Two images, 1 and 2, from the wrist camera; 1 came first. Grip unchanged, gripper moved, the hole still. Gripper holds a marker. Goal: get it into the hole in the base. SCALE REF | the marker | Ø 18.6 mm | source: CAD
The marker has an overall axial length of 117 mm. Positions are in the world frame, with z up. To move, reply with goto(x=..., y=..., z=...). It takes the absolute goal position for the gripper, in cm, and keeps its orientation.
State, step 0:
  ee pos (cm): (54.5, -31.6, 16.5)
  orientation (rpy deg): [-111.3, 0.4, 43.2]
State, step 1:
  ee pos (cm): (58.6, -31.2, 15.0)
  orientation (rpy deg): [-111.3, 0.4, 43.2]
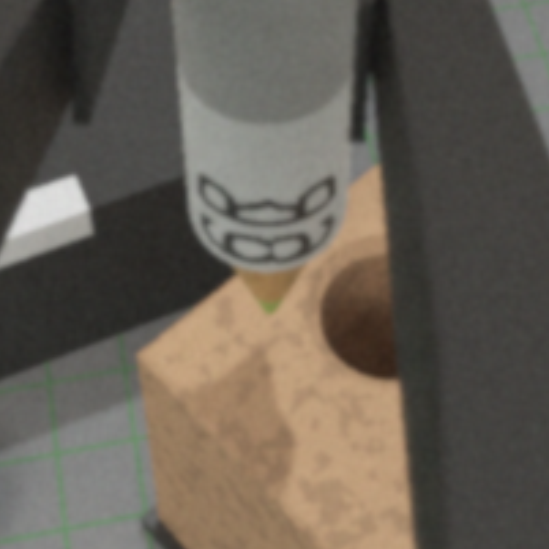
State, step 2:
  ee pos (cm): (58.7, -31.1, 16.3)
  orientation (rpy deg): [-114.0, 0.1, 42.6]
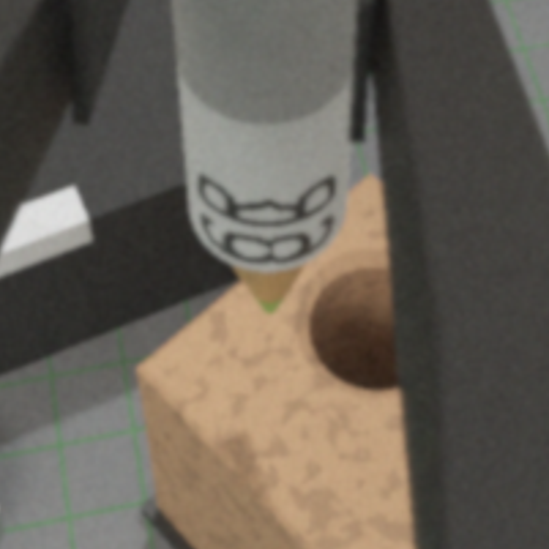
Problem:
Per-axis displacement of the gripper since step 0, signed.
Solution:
(4.2, 0.5, -0.2)
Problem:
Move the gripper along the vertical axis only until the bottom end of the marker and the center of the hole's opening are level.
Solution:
goto(x=58.7, y=-31.1, z=14.3)
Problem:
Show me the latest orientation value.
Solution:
[-114.0, 0.1, 42.6]
